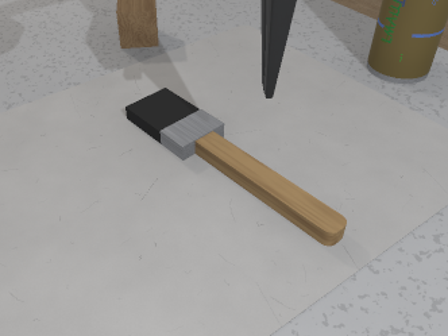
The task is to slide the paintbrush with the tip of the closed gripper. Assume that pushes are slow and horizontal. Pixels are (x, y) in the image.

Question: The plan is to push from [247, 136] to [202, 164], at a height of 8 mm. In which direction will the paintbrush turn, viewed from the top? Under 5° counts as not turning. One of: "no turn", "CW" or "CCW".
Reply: CW
